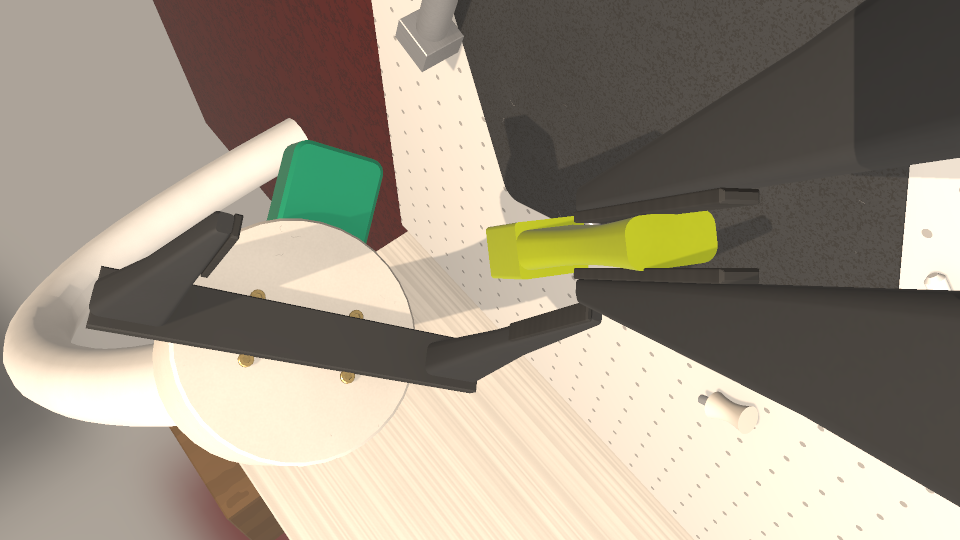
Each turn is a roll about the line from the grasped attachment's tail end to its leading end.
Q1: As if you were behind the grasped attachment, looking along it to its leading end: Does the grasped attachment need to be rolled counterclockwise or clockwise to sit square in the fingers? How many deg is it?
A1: 7 deg clockwise

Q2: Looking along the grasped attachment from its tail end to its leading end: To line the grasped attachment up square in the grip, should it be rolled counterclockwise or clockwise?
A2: clockwise

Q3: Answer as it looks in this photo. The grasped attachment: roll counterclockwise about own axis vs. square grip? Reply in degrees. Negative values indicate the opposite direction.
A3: 7

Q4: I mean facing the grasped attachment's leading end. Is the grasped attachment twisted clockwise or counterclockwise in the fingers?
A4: clockwise
